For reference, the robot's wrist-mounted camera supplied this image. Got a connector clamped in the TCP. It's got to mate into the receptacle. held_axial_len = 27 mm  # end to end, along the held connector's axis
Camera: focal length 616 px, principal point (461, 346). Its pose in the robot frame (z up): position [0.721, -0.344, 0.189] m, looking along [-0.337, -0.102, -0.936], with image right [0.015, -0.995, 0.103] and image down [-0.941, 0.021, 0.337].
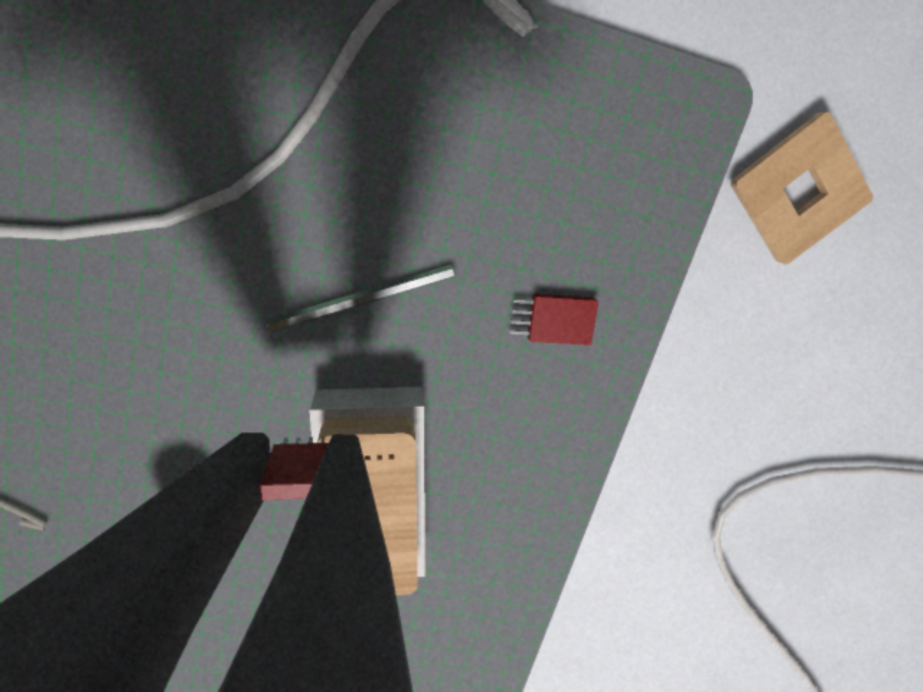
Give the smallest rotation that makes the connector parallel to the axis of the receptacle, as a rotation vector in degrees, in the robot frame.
[-1, 0, 0]
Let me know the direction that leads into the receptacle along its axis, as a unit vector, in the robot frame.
[0.00, 0.00, -1.00]
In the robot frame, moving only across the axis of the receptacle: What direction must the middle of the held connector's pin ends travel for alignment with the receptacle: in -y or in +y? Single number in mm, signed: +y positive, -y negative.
-19.4
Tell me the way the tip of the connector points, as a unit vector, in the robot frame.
[0.00, 0.02, -1.00]
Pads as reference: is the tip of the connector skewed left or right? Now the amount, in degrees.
left, 6.0°
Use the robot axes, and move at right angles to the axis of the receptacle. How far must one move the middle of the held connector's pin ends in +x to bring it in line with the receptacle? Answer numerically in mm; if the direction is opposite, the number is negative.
-7.2
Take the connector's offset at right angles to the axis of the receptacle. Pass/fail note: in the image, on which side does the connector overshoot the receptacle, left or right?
Left
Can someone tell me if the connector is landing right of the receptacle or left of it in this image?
It's landing left of it.
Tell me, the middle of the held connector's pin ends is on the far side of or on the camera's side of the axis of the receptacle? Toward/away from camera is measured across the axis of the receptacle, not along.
camera's side
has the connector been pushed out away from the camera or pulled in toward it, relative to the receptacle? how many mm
pulled in toward the camera, 3.3 mm
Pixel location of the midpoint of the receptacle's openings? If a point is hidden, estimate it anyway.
(373, 457)
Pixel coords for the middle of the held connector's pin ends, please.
(304, 438)
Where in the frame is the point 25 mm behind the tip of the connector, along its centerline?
(293, 486)
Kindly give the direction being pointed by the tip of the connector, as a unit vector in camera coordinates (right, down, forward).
[-0.12, -0.34, 0.93]
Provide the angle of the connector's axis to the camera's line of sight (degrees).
28.7°
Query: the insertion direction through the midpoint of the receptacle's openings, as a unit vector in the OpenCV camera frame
[-0.10, -0.34, 0.94]
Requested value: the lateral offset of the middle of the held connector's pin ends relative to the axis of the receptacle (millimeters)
20.6 mm
